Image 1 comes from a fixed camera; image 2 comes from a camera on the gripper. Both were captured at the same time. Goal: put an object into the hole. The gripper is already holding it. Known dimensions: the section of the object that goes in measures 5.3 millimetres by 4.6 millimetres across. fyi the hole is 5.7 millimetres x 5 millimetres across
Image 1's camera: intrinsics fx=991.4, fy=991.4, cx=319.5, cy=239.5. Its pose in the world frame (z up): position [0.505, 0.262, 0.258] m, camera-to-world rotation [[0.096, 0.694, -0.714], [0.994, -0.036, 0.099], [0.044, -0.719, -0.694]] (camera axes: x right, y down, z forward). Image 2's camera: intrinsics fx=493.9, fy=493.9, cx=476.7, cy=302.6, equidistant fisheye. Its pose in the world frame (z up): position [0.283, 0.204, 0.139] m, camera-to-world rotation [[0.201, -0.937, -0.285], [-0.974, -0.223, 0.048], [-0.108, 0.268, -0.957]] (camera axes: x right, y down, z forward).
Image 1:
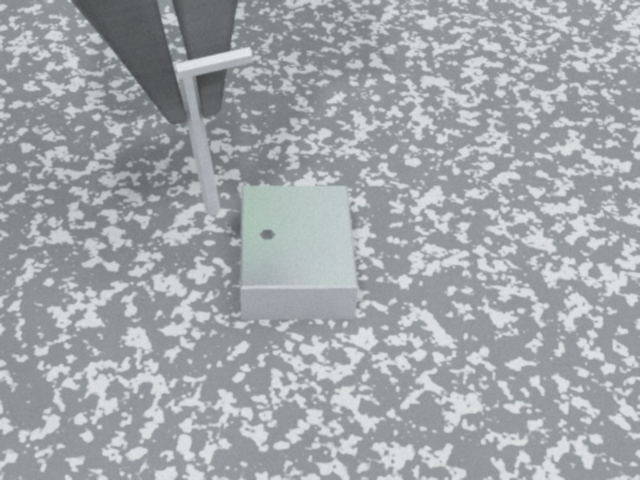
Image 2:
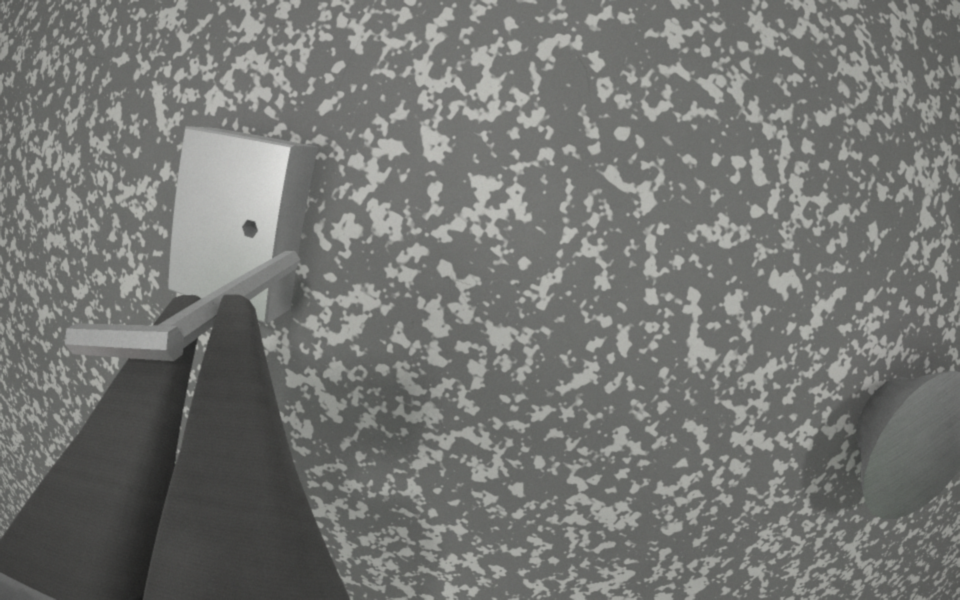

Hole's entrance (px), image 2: [249, 228]
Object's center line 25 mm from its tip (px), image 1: [202, 155]
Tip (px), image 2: [291, 259]
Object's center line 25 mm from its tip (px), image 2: [250, 284]
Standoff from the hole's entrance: 8.7 mm
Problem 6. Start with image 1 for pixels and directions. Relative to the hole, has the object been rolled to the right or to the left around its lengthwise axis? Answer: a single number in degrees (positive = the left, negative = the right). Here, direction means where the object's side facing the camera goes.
-14
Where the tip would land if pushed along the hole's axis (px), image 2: [305, 253]
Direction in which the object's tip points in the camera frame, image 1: [0.07, 0.71, 0.70]
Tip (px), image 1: [213, 211]
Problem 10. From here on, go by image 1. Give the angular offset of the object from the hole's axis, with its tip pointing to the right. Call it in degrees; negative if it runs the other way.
6
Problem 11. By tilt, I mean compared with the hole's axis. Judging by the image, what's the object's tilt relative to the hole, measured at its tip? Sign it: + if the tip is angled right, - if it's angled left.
6°
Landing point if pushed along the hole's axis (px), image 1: [213, 229]
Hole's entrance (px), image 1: [267, 234]
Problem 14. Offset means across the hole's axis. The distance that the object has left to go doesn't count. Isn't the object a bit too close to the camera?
No
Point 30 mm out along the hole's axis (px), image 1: [268, 169]
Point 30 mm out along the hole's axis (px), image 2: [185, 246]
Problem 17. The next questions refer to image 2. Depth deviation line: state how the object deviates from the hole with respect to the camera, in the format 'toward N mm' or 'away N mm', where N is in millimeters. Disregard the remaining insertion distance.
toward 15.3 mm
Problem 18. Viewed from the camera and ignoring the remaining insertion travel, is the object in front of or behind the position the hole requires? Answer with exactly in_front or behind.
in_front
